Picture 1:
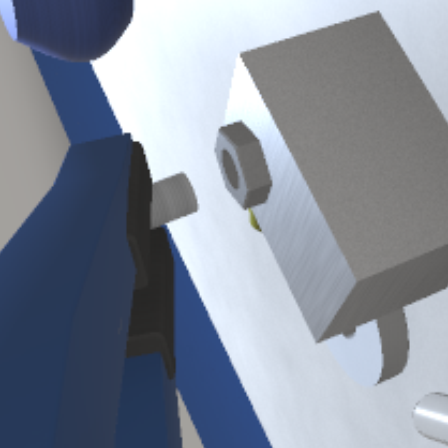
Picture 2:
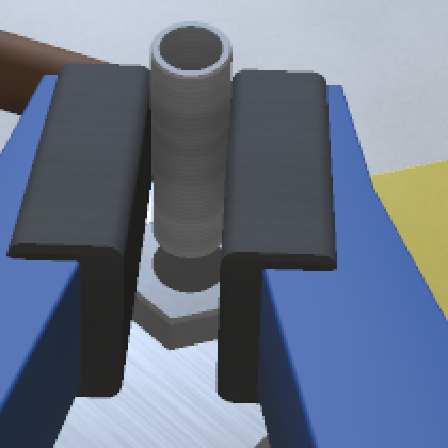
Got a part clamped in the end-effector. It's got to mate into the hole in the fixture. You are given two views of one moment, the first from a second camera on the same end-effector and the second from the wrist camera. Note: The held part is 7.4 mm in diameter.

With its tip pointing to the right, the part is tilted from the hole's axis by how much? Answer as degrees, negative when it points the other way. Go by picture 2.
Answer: +2
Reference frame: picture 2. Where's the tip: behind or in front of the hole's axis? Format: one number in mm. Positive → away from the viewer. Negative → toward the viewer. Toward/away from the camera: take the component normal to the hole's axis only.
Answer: -3.1
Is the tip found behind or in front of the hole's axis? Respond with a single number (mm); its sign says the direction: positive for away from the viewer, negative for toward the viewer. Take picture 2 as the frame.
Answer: -3.1
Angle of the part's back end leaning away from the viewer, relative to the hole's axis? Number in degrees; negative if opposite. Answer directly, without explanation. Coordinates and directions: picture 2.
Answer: -1
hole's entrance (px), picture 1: [230, 169]
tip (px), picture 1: [189, 191]
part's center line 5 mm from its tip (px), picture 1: [162, 201]
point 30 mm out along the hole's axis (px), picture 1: [71, 222]
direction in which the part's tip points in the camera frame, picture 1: [0.92, -0.33, 0.24]
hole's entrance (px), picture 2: [189, 263]
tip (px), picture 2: [190, 228]
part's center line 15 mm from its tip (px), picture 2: [190, 124]
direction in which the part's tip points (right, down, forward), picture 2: [-0.03, 0.76, 0.65]
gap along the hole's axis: 9.2 mm
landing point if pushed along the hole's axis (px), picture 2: [186, 286]
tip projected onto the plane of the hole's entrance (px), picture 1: [237, 175]
